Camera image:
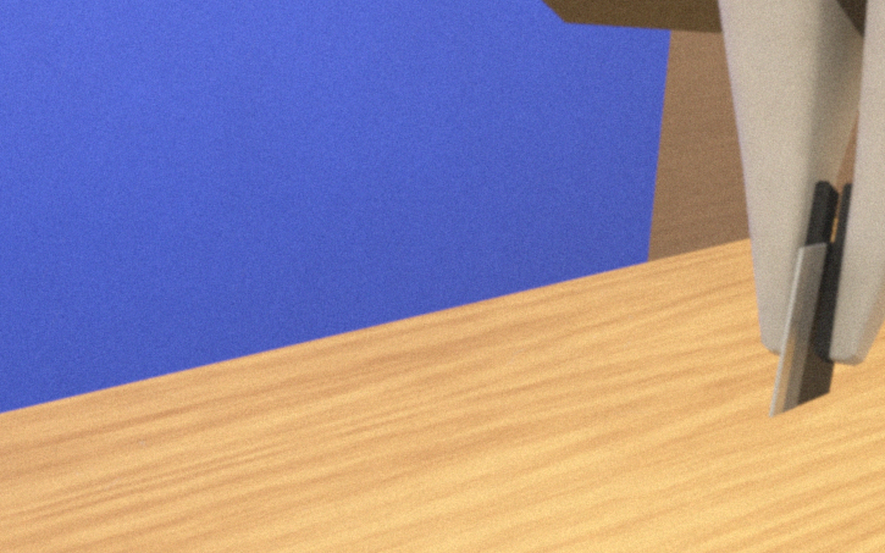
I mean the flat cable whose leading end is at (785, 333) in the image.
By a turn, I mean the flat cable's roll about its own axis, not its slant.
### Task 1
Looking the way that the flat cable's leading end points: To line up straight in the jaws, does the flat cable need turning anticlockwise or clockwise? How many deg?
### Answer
5° clockwise
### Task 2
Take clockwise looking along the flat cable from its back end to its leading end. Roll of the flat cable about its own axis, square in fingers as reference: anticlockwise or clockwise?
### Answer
anticlockwise
